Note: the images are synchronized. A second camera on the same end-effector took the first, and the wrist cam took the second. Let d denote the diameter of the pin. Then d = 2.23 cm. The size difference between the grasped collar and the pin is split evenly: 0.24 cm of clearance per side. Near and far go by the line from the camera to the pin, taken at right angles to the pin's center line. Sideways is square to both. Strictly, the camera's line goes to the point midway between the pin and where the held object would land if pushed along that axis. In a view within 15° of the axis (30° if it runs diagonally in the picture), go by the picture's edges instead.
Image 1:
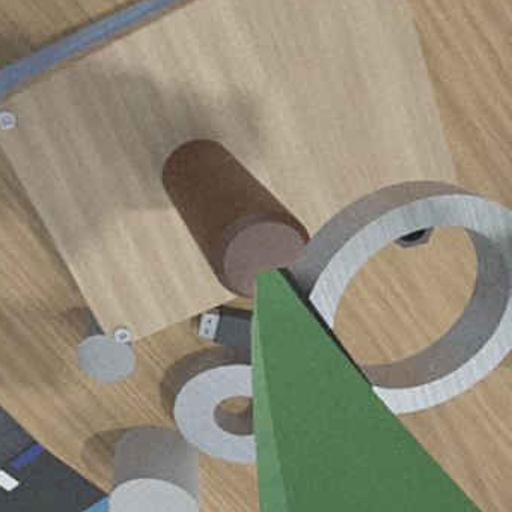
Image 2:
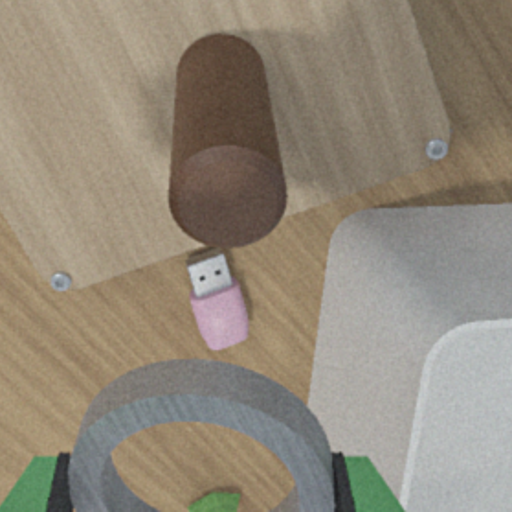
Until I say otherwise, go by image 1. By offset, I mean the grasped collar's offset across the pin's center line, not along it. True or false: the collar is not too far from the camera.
True

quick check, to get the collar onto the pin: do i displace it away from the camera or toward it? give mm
away from the camera, 8.6 mm

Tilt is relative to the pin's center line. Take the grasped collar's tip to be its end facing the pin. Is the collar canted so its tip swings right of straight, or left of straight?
Left

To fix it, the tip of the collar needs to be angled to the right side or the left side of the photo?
It needs to be angled to the right side.
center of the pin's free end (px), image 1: (264, 259)
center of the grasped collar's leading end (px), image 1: (393, 290)
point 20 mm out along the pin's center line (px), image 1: (300, 304)
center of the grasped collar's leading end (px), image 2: (203, 456)
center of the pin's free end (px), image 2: (228, 204)
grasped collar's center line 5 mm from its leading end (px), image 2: (200, 487)
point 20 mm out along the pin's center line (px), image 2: (232, 272)
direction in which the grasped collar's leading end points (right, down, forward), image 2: [0.11, -0.39, 0.91]
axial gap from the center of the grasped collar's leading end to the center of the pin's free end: 42.2 mm
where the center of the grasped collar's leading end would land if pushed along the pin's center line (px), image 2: (203, 271)
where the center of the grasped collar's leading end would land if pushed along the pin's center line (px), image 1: (290, 195)
